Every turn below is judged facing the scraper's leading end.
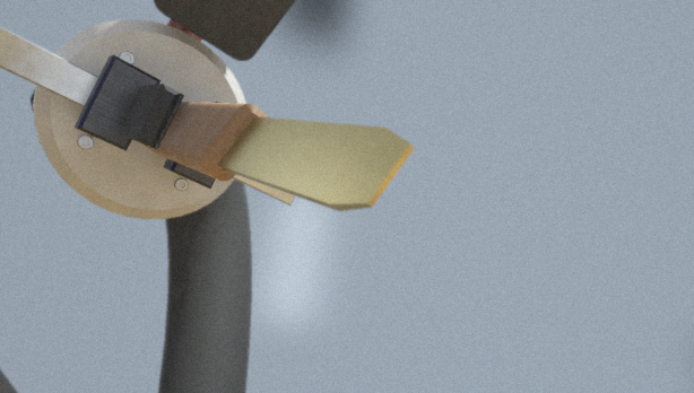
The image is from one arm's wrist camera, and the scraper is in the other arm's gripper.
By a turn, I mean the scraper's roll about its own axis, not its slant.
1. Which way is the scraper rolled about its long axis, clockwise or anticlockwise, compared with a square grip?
Clockwise

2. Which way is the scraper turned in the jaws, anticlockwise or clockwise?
Clockwise
